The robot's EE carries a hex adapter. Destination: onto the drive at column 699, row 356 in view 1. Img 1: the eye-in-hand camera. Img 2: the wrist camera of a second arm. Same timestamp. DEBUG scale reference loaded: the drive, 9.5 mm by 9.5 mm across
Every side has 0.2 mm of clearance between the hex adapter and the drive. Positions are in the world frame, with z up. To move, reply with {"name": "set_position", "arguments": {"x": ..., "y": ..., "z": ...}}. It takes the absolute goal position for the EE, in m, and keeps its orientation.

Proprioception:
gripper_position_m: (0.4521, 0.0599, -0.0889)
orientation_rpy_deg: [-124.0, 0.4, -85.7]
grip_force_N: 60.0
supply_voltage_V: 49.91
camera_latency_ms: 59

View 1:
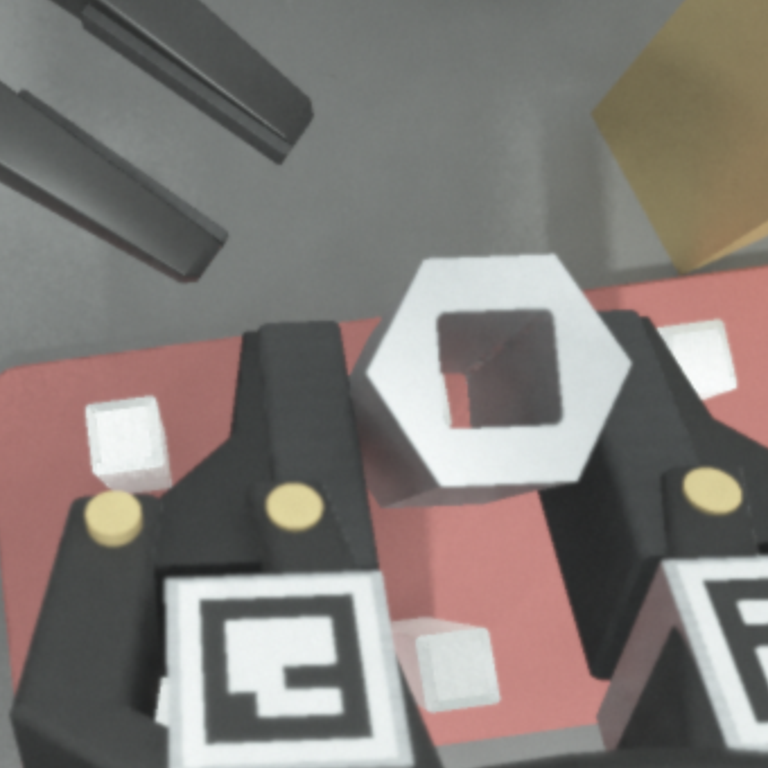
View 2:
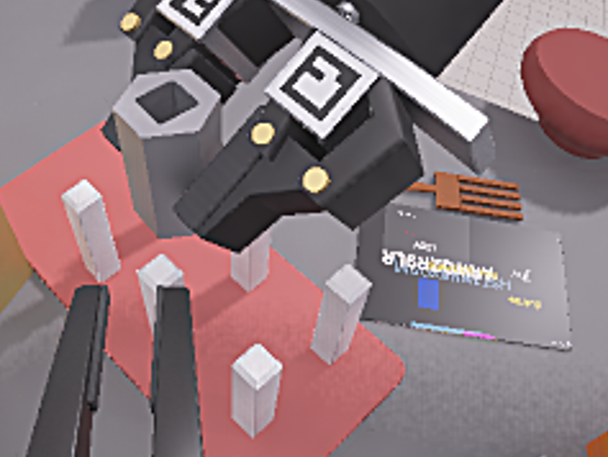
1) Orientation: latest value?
[-124.0, 0.4, -85.7]
